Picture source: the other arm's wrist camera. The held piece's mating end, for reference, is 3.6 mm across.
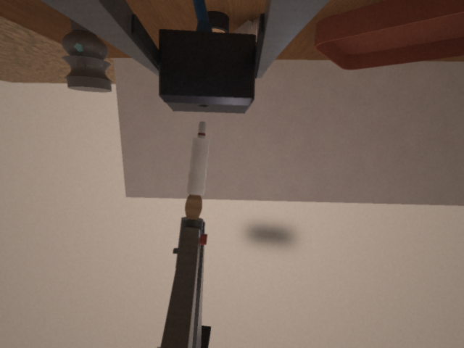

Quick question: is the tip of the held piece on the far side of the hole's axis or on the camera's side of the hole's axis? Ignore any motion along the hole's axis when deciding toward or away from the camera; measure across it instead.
Far side

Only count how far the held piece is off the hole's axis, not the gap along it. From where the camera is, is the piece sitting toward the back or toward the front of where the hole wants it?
back

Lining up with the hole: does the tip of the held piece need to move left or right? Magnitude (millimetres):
Right, 0.1 mm

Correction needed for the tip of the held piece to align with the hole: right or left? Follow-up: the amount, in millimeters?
Right, 0.1 mm

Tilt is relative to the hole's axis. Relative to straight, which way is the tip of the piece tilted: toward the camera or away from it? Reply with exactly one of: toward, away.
away

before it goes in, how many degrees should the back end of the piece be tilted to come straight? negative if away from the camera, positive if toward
-4.8°

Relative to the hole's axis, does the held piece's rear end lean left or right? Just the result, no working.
Left

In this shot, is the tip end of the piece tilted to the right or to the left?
It's tilted to the right.
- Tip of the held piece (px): [202, 122]
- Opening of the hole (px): [203, 105]
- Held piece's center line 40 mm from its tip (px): [193, 205]
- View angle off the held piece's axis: 76.7°
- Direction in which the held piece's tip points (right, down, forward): [0.10, -0.99, 0.02]

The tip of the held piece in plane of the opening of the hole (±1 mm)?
No
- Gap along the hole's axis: 5.9 mm
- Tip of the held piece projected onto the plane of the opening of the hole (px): [203, 109]
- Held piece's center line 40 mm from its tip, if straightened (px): [201, 204]
